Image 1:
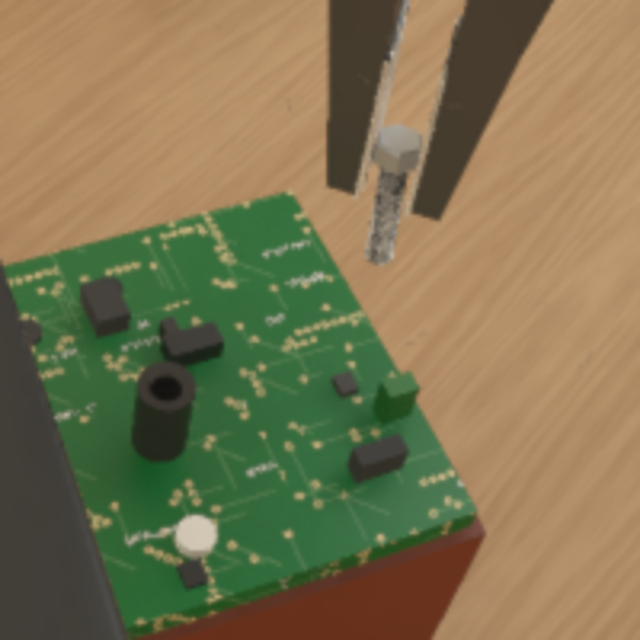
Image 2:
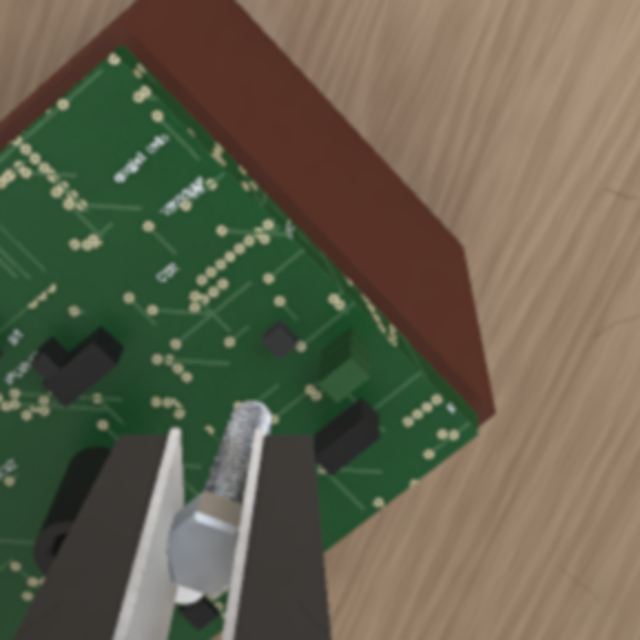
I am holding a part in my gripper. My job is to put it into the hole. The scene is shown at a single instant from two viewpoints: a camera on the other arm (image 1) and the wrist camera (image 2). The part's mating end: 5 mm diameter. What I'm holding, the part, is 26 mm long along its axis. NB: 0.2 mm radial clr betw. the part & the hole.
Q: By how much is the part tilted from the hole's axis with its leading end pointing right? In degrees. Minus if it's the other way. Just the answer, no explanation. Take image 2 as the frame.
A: 5

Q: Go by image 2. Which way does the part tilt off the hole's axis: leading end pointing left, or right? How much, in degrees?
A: Right, 5 degrees

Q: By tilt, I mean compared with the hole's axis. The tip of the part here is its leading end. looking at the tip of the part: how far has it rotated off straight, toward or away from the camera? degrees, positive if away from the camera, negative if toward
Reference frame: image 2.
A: +5°

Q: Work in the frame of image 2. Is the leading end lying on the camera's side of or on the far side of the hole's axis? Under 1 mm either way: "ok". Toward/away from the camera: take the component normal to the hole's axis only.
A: Camera's side

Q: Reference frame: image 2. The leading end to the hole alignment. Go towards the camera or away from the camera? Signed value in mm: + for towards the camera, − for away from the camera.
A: -37
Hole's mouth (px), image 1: (166, 385)
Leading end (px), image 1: (378, 256)
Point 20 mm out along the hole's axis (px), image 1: (176, 313)
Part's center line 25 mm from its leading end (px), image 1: (398, 143)
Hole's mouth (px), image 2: (69, 553)
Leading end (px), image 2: (252, 419)
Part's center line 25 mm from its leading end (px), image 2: (207, 551)
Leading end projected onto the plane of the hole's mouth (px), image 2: (263, 356)
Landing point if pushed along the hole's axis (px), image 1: (364, 305)

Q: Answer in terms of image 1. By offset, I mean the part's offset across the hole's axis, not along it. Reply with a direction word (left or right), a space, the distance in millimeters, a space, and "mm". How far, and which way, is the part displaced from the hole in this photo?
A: right 31 mm

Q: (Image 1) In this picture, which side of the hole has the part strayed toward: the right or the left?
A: It has strayed toward the right.
